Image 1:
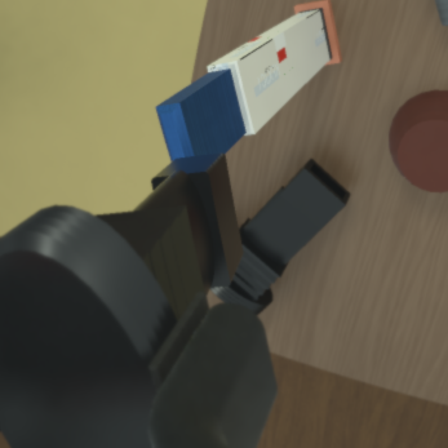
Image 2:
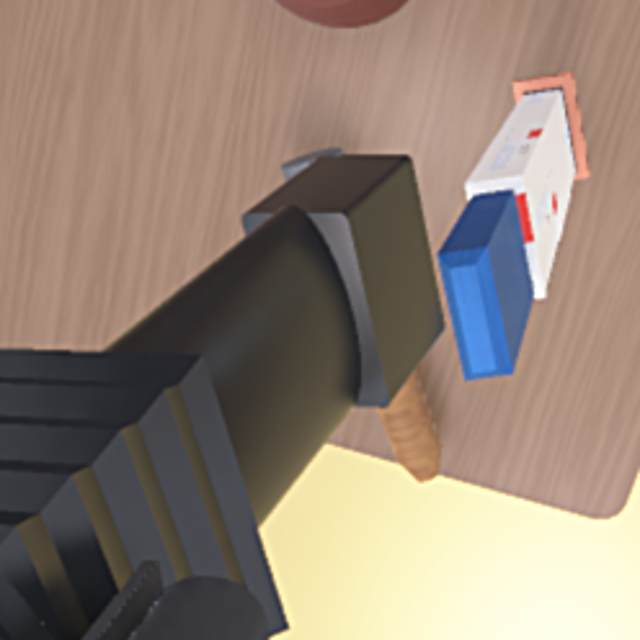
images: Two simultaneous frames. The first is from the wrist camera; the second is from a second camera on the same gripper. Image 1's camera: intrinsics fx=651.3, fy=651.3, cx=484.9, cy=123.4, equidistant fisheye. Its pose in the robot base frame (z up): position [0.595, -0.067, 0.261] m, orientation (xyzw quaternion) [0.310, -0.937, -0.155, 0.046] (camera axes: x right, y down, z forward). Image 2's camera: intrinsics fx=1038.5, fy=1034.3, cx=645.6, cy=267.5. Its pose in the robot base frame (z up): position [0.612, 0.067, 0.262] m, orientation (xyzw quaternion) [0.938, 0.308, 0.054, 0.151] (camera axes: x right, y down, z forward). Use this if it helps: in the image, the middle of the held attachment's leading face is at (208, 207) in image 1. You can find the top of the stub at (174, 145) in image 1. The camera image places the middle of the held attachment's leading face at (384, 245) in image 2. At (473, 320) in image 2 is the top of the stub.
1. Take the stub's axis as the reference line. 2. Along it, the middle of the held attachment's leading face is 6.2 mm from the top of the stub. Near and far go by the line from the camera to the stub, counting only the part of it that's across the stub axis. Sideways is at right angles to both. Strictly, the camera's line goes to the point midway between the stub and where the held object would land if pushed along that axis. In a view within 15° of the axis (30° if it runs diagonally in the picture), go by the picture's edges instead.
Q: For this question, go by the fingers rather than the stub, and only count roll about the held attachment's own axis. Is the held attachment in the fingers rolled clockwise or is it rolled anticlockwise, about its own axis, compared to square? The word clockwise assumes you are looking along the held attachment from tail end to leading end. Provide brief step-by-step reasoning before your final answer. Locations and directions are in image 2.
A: Across its leading end, its midline runs from (364, 153) to (402, 329)
Square in the fingers, that would run from (372, 153) to (395, 329)
So it's rolled about 5° anticlockwise
=> Anticlockwise
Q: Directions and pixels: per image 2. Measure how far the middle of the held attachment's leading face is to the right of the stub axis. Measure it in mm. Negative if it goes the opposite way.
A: -14.3
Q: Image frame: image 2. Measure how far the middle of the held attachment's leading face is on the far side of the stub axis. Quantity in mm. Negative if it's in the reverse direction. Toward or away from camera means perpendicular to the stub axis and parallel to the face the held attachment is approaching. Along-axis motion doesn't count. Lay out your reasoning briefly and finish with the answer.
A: Image 2: leading end at (384, 245), stub at (473, 320)
Image 1: leading end at (208, 207), stub at (174, 145)
Let g be the gap along the axis, d the offset away from image 2's camera, and s the offset to the right in image 2
s ≈ -14.3 mm
In image 2 it looks -4.5 mm out along the axis: 0.39 g + 0.91 d + 0.12 s = -4.5
In image 1 it looks 2.7 mm out along the axis: 0.56 g - 0.75 d + 0.35 s = 2.7
Solving: g = 6.1 mm, d = -5.7 mm
=> -5.7
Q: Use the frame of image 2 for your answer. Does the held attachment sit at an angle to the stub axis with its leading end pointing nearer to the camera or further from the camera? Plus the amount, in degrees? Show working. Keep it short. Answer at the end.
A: If it were straight, the held attachment would be seen about 22° from end-on
It's seen about 36° from end-on
Its tail end leans 36 - 22 = 14° further from the camera, so its leading end points nearer to the camera
=> Nearer, 14°
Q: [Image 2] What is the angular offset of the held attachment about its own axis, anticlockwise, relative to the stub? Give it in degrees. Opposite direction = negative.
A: -4
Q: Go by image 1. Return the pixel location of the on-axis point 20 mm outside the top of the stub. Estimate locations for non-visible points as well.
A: (133, 179)
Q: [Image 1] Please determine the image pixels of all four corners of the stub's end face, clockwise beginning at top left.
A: (159, 115), (172, 112), (190, 175), (177, 176)
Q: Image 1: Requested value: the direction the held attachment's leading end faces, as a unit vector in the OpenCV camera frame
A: [-0.19, -0.17, 0.97]
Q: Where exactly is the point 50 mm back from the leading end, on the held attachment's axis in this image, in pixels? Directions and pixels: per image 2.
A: (126, 512)
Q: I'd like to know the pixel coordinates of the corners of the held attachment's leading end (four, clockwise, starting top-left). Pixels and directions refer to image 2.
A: (317, 154), (412, 153), (447, 330), (358, 328)
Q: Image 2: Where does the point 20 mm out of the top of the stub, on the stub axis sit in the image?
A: (447, 384)
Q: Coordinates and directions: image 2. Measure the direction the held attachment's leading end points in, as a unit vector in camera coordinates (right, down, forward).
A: [0.19, -0.45, 0.87]
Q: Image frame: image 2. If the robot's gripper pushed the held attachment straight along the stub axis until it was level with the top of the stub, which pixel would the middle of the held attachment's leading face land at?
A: (395, 231)
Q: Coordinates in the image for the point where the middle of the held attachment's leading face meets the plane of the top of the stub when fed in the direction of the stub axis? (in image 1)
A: (218, 196)
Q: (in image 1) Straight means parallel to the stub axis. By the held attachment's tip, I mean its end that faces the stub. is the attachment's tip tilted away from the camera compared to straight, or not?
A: yes
